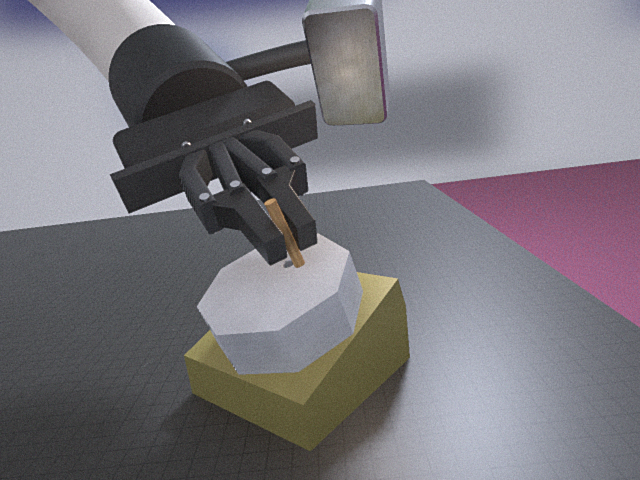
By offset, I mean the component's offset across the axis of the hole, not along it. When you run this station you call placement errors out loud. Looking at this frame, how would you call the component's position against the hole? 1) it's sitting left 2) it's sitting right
2
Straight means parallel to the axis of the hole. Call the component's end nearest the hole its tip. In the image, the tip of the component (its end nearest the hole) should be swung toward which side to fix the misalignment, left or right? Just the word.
left
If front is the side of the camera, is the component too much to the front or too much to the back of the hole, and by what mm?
Too much to the front, 5 mm.
